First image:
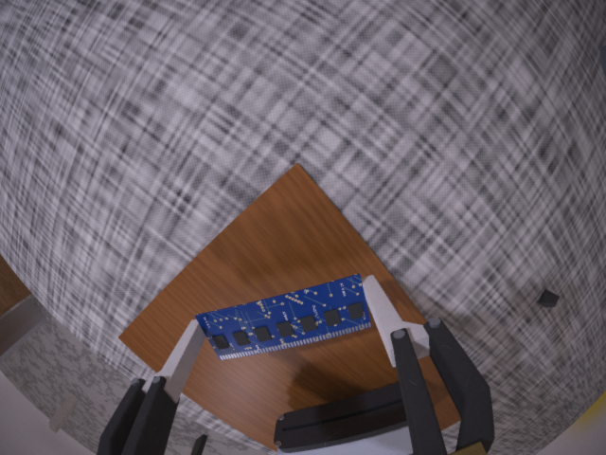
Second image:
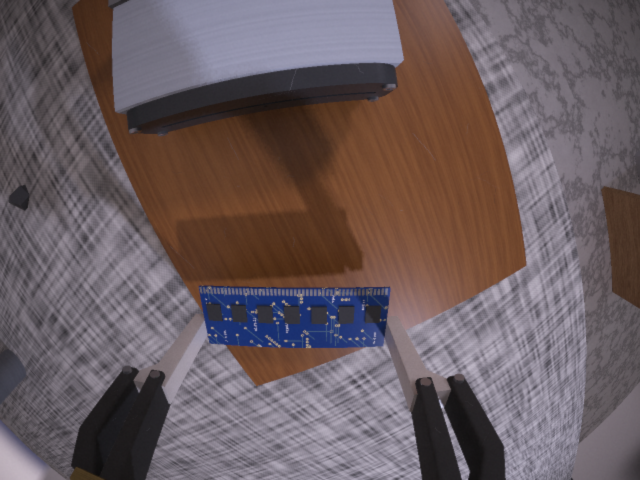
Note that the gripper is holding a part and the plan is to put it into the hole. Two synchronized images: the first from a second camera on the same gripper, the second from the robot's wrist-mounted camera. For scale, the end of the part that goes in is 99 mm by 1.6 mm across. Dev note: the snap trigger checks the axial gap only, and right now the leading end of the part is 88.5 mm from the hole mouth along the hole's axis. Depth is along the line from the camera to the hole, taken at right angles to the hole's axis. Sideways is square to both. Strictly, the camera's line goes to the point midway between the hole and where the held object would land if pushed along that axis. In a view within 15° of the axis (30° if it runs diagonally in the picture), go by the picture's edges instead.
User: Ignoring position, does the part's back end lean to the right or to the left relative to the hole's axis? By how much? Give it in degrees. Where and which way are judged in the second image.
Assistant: left, 7.1°

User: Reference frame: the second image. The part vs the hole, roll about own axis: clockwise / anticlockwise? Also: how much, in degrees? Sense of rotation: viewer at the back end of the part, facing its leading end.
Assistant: anticlockwise, 2.7°

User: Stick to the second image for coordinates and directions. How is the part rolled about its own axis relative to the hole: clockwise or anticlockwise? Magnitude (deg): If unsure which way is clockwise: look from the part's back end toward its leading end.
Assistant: anticlockwise, 2.7°
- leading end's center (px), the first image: [292, 346]
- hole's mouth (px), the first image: [339, 418]
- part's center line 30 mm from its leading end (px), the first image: [275, 307]
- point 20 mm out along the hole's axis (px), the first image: [331, 405]
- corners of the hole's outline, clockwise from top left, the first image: [283, 427], [399, 398], [400, 401], [283, 431]
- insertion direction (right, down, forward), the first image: [0.41, 0.87, 0.27]
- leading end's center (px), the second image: [292, 287]
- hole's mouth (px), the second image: [264, 104]
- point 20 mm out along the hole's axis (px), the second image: [269, 147]
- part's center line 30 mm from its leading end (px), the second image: [294, 337]
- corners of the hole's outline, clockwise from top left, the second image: [162, 126], [374, 91], [372, 93], [165, 127]
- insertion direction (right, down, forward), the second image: [-0.12, -0.95, -0.30]
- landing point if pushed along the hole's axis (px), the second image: [264, 103]
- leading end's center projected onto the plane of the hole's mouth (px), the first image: [339, 419]
